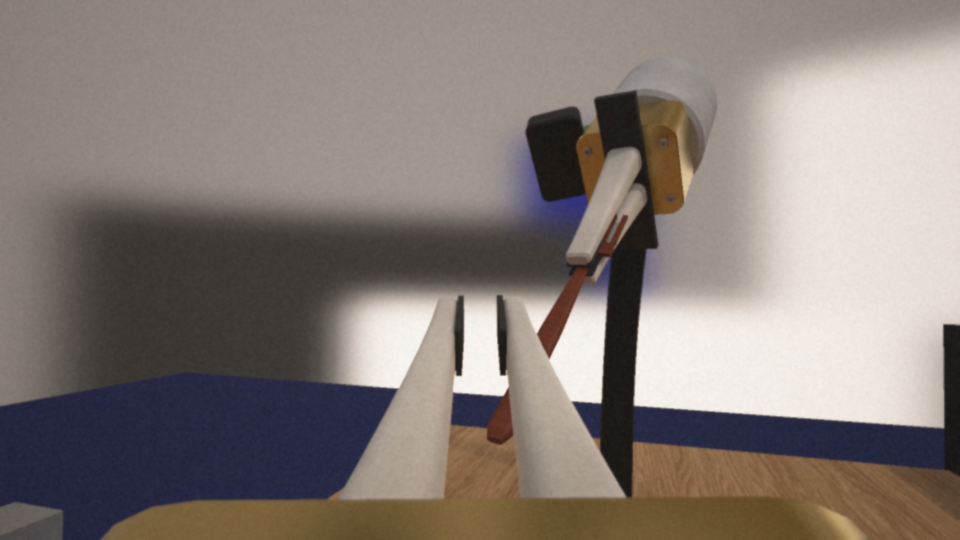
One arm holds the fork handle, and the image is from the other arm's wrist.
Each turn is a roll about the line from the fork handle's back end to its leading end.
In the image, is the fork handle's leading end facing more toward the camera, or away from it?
toward
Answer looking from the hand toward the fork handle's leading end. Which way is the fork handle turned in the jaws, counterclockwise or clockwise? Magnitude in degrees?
counterclockwise, 9 degrees
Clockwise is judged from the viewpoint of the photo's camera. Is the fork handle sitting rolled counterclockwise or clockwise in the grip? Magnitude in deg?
clockwise, 9 degrees
